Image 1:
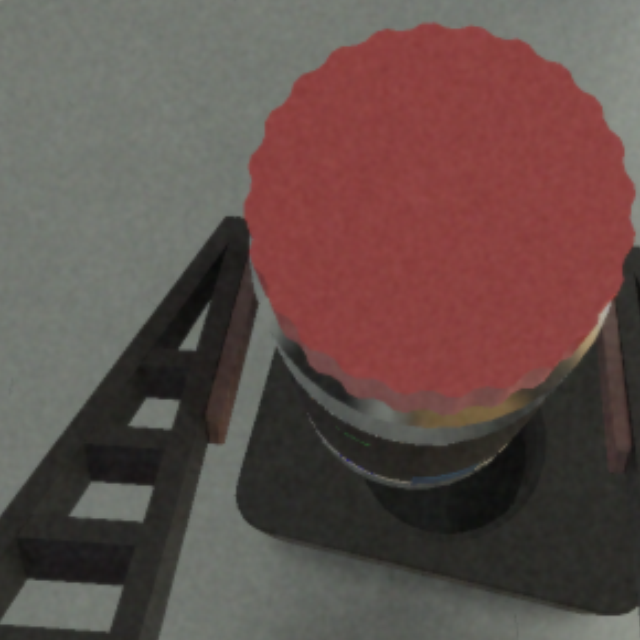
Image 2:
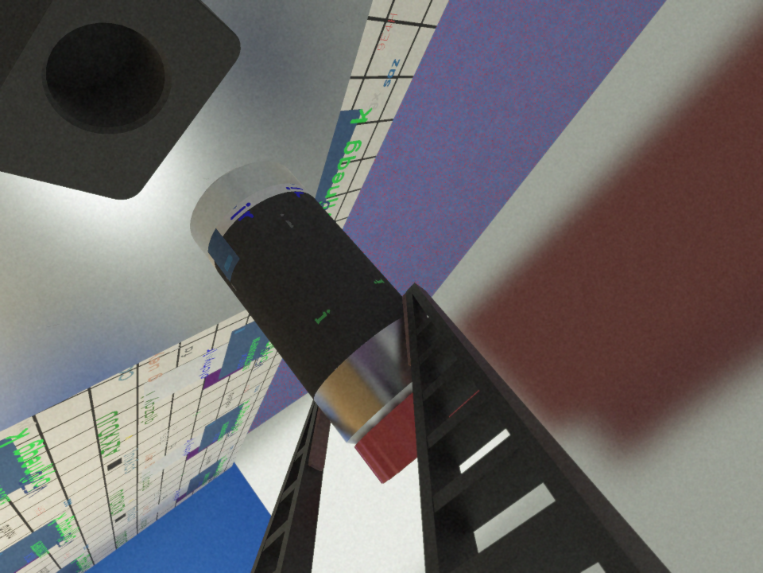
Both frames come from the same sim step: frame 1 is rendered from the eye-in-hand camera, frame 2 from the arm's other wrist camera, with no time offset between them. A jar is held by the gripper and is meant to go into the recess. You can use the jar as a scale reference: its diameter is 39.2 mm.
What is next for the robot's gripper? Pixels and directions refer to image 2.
Shift the jar 6.9 mm left and 4.5 mm to the far side. Then guide it straight in.
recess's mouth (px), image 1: (447, 438)
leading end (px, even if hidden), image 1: (415, 372)
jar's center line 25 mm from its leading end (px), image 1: (419, 344)
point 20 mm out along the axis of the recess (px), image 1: (450, 426)
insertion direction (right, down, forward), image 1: [-0.03, 0.34, 0.94]
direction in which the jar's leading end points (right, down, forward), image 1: [-0.05, 0.33, 0.94]
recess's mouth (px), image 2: (113, 82)
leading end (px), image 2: (242, 204)
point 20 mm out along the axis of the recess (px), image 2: (138, 112)
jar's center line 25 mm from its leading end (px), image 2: (285, 256)
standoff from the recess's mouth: 83.9 mm
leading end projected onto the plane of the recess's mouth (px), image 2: (120, 63)
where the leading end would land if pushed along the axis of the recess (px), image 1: (413, 437)
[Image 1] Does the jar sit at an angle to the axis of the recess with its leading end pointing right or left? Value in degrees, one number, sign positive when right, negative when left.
-1
